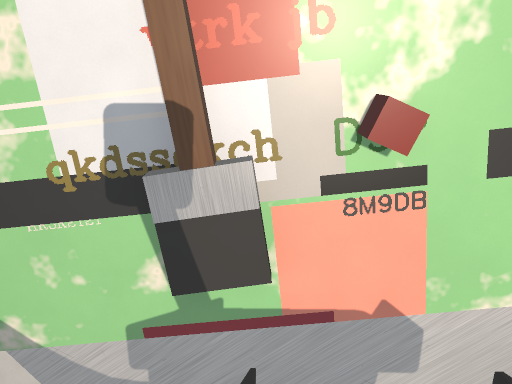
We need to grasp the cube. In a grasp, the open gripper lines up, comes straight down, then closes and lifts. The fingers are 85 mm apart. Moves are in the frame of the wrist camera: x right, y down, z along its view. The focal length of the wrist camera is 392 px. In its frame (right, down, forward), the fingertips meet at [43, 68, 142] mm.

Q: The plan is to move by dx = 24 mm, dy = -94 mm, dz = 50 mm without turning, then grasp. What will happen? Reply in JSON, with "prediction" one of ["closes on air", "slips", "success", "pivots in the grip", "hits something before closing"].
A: {"prediction": "success"}

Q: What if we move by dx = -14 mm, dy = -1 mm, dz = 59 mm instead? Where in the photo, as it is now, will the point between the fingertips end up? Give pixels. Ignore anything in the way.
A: [311, 322]
